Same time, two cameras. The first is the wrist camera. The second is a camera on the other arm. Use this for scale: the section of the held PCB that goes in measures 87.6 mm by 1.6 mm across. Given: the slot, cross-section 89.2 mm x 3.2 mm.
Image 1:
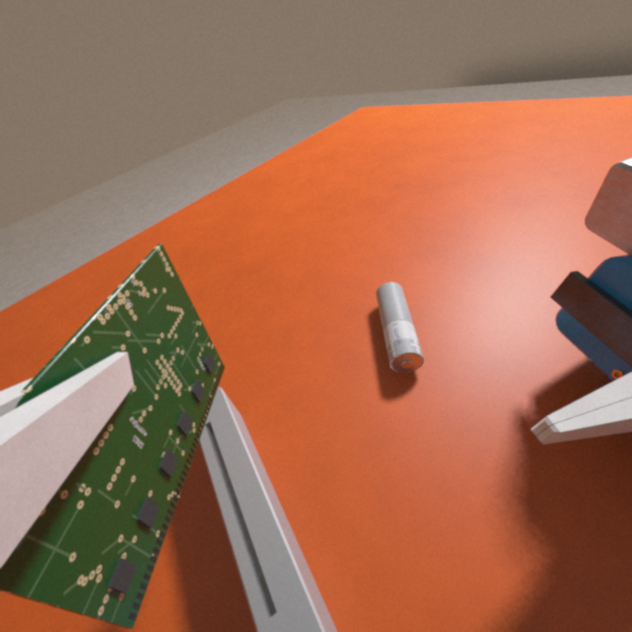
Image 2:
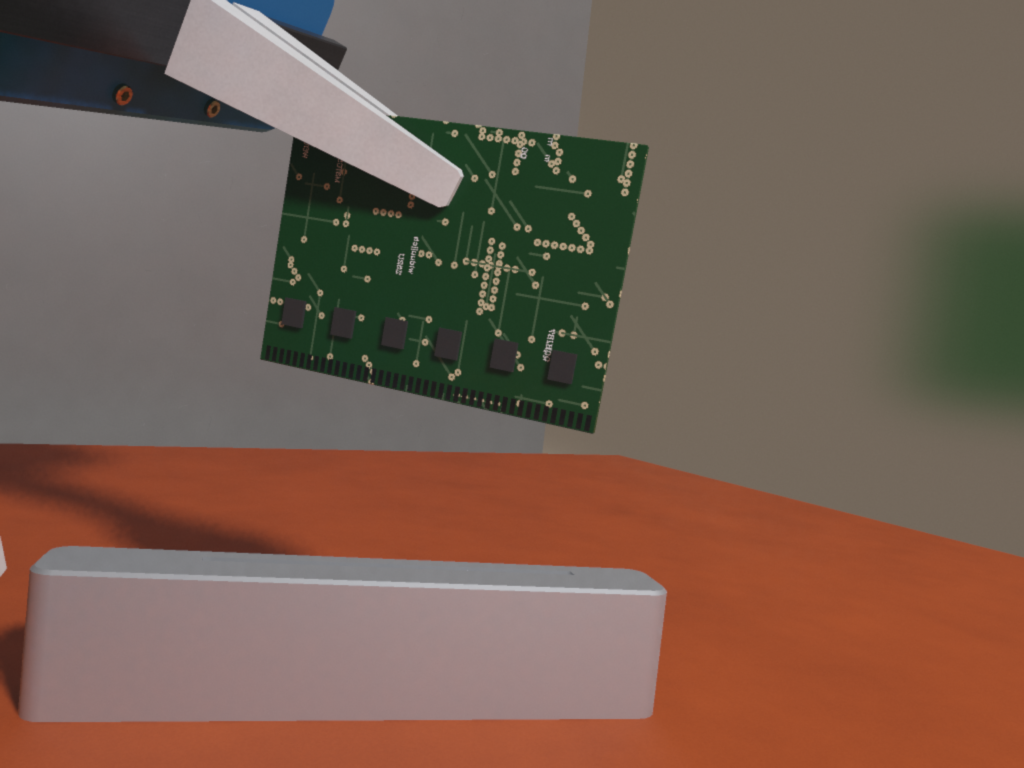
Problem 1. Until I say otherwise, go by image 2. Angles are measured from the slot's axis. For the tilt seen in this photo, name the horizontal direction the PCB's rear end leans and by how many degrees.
Right, 4°
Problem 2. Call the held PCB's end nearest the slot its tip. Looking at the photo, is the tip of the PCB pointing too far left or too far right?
It's pointing too far left.
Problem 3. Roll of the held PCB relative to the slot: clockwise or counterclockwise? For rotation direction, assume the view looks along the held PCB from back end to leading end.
Clockwise
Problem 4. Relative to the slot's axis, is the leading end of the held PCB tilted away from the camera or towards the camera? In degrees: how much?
3 deg away
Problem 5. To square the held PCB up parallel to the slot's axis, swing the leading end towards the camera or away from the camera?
Towards
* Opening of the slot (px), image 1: (233, 498)
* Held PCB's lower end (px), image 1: (190, 459)
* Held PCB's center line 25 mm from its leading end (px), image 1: (158, 421)
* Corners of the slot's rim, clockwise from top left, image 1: (205, 425), (210, 422), (276, 610), (268, 616)
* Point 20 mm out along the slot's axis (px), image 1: (215, 482)
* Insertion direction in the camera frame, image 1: [0.19, 0.71, 0.68]
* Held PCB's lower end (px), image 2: (417, 394)
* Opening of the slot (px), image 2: (397, 566)
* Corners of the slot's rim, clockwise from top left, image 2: (206, 556), (568, 571), (571, 574), (204, 560)
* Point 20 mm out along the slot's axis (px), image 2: (405, 484)
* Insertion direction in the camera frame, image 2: [-0.11, 0.99, 0.05]
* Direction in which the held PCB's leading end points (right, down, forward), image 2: [-0.18, 0.98, 0.10]
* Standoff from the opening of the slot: 41.8 mm
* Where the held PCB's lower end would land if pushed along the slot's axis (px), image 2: (399, 566)
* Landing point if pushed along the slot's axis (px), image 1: (233, 497)
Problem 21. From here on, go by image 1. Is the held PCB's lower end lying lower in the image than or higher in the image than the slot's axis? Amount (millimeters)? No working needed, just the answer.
0.6 mm higher
